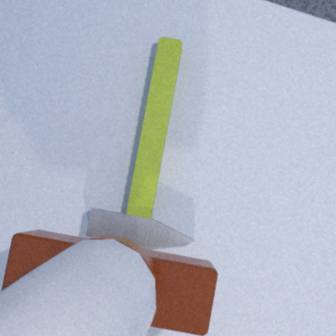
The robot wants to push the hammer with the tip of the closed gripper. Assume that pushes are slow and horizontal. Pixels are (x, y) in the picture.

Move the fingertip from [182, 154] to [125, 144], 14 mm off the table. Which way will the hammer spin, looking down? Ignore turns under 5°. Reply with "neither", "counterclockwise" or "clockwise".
counterclockwise
